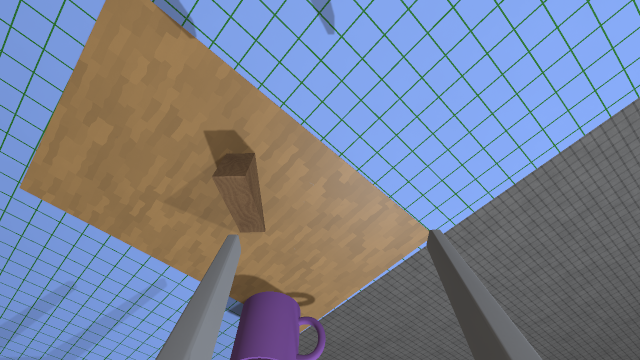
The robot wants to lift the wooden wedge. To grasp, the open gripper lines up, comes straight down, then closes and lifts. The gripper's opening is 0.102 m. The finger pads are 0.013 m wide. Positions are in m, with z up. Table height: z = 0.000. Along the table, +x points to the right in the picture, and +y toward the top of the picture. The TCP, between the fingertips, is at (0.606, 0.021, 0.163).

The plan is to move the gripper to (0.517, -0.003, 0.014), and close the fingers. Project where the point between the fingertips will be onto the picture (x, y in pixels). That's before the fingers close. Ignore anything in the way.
(237, 159)

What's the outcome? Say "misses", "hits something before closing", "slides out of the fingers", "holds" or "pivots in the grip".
holds
